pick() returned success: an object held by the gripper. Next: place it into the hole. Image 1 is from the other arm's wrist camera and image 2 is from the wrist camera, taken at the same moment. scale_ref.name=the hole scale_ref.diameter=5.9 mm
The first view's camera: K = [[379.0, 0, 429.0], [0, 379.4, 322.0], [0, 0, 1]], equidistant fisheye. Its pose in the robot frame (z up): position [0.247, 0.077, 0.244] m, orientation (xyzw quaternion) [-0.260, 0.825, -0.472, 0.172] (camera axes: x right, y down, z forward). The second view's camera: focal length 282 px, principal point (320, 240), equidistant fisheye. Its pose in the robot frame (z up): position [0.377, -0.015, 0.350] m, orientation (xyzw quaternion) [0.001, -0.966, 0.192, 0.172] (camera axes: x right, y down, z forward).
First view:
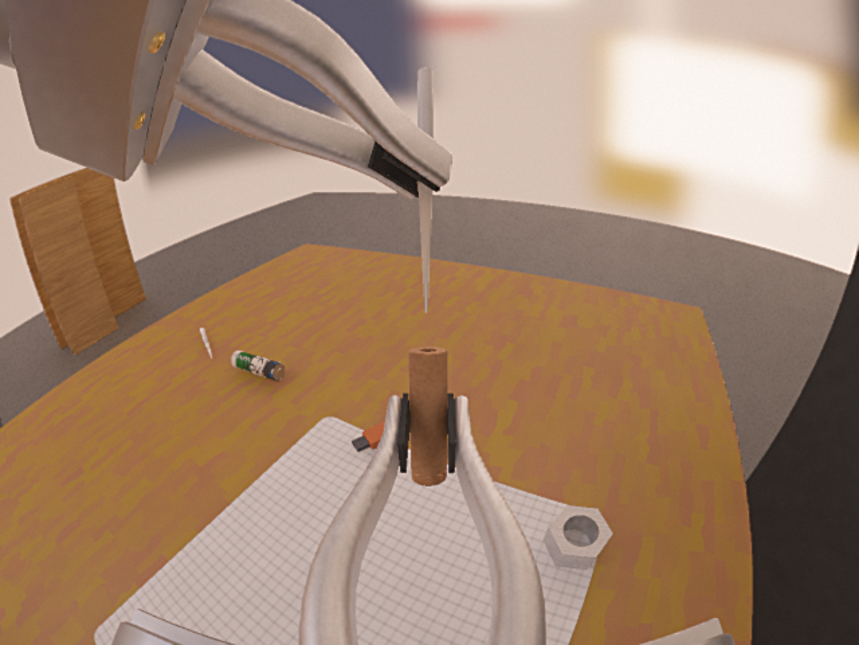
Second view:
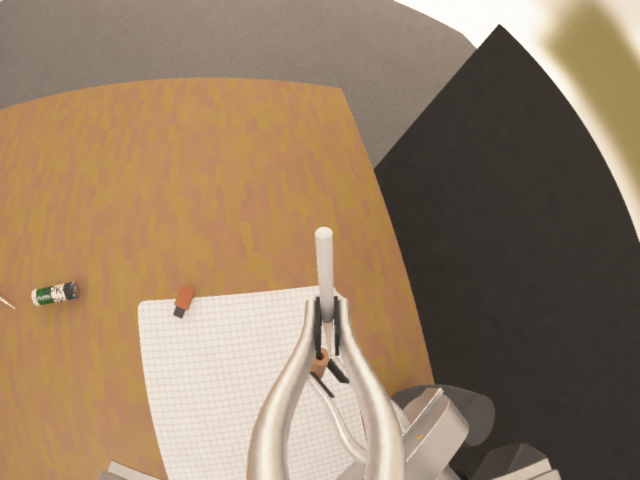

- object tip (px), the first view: (426, 312)
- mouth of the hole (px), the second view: (319, 356)
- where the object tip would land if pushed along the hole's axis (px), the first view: (426, 354)
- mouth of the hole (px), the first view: (428, 350)

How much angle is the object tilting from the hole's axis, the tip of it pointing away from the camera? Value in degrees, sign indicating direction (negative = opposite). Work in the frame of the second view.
-5.0

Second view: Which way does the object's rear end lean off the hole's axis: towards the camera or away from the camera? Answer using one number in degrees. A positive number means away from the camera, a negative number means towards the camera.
5.0
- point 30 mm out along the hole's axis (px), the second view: (324, 340)

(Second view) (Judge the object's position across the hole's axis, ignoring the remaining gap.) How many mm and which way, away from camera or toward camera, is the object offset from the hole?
4 mm toward the camera.

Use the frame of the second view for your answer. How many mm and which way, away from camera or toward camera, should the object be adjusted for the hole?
4 mm away from the camera.
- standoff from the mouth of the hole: 14 mm
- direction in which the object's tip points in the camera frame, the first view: [0.01, 1.00, -0.07]
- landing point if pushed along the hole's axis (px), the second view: (327, 364)
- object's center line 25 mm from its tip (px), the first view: (425, 238)
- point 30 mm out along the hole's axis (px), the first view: (427, 263)
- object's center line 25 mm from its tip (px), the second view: (328, 338)
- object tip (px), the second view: (329, 357)

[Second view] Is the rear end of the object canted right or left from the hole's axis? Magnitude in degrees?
9.6° left

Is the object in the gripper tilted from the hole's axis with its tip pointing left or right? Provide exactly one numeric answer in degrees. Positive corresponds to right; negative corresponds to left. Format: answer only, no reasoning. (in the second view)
9.6
